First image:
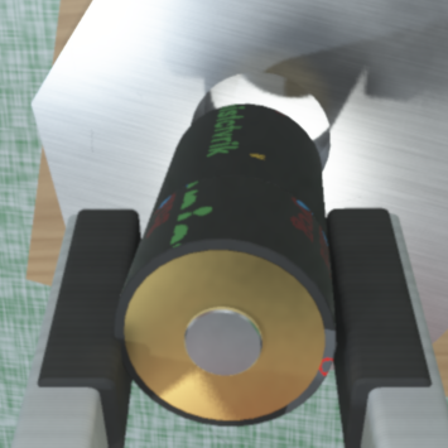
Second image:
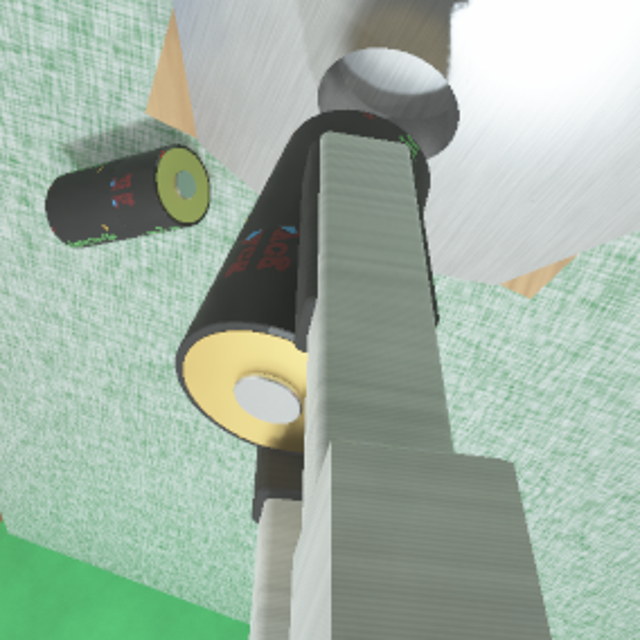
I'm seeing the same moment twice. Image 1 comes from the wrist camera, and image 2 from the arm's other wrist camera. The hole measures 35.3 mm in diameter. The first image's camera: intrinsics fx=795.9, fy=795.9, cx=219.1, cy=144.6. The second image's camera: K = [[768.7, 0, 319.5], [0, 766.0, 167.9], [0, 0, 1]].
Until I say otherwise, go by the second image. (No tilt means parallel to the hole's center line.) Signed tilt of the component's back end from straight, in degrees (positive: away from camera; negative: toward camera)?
-5°
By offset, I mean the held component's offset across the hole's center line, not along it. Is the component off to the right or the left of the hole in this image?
The left
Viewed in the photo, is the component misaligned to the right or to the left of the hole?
Left
